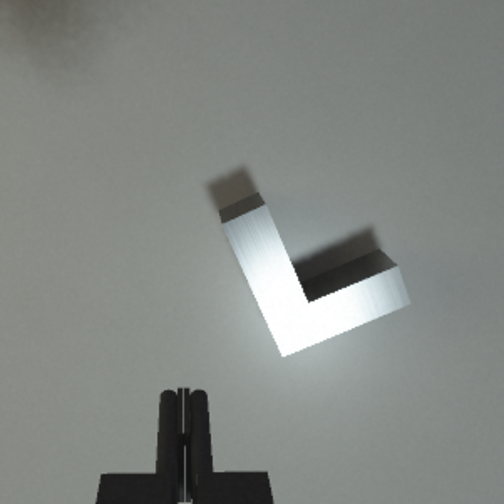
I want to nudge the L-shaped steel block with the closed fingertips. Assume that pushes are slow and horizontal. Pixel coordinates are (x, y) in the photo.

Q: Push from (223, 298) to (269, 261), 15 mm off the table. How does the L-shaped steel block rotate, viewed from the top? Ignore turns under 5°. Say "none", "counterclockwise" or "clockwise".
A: clockwise
